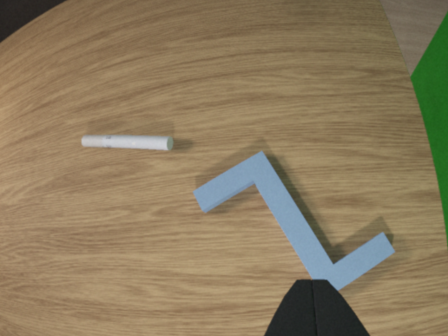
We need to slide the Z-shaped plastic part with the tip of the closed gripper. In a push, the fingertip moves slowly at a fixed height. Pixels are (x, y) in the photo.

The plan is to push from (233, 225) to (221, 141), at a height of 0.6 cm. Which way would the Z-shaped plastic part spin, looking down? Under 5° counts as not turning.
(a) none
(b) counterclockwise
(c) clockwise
c
